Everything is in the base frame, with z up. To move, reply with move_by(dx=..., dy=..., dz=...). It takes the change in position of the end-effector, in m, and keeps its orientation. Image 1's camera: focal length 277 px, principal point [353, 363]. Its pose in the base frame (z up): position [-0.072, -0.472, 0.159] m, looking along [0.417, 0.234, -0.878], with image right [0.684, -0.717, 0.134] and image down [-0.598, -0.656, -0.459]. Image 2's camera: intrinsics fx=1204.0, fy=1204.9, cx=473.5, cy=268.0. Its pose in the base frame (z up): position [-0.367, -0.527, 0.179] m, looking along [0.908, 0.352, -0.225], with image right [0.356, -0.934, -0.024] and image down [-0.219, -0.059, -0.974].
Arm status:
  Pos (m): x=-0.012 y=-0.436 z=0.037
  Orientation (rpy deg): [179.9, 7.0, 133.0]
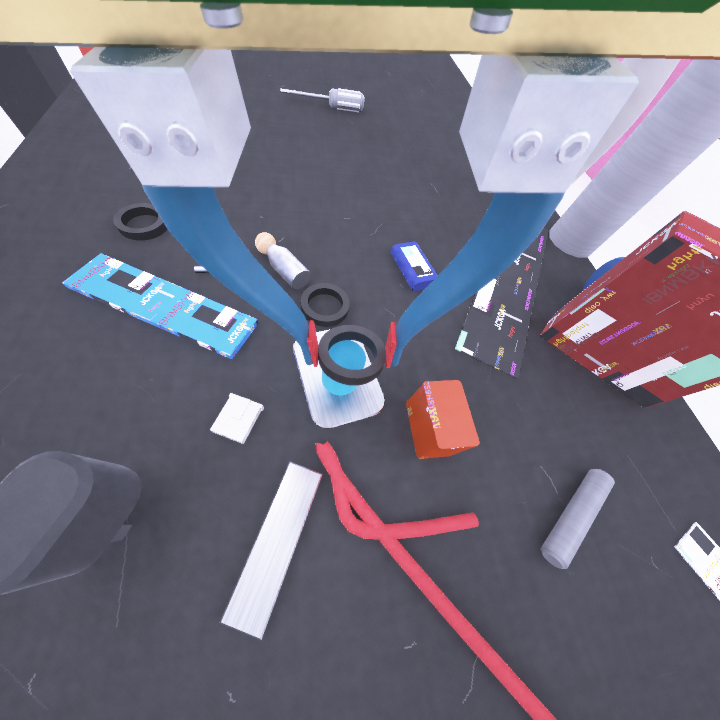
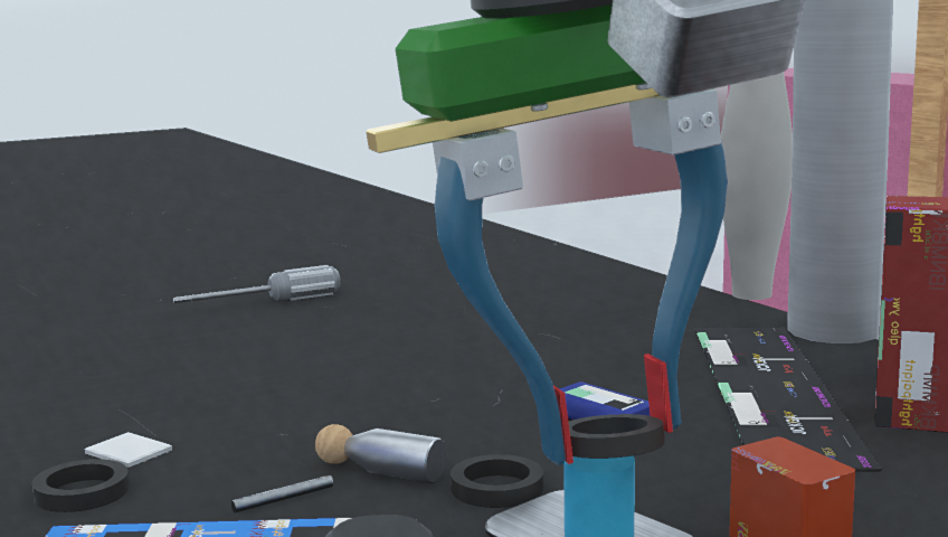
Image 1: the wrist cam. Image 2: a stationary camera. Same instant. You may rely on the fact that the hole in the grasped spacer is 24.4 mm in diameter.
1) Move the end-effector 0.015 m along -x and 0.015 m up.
move_by(dx=-0.015, dy=0.000, dz=0.015)
